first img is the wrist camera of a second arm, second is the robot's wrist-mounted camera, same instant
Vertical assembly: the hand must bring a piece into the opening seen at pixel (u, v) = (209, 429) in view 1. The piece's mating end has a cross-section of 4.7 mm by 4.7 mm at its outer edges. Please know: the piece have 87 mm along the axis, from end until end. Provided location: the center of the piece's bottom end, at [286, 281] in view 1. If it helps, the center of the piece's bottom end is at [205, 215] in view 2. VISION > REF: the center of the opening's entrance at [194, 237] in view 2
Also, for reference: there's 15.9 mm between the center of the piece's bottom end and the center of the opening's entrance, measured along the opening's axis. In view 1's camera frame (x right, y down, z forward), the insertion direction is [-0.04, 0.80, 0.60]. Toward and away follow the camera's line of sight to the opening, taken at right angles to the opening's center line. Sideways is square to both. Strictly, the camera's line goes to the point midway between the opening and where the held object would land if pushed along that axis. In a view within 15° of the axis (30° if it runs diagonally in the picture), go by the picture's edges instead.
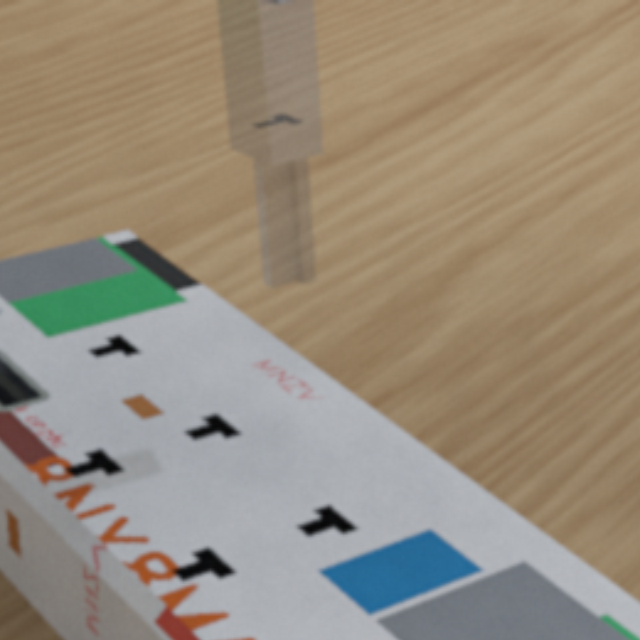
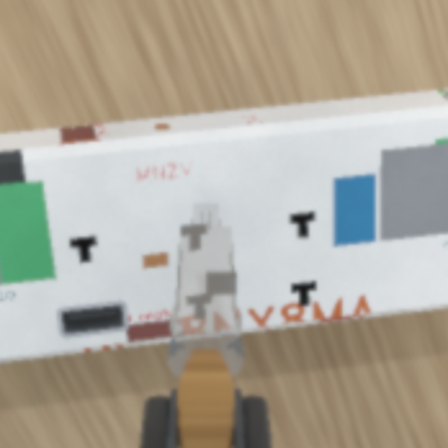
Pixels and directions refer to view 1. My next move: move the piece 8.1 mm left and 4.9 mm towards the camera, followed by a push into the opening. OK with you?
Not yet. Tilt the piece's rear end 6° right and 7° towards the camera, pivoting on its tip. Turn it 4° counterclockwise, as seen from its rear end. Then make that move, and push it straight in.
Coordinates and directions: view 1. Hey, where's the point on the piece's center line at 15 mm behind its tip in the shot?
[275, 141]
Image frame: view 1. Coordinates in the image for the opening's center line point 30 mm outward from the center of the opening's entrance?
[211, 170]
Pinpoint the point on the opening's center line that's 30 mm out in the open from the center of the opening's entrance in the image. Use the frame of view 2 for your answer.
[219, 292]
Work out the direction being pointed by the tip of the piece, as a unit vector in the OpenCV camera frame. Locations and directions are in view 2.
[0.00, -0.51, 0.86]
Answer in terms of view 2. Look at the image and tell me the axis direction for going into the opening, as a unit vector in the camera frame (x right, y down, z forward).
[-0.15, -0.47, 0.87]
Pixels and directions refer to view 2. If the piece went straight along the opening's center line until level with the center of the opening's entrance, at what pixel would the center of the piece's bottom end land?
[193, 191]
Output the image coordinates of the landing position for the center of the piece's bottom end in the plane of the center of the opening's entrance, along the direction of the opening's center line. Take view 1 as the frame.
[281, 409]
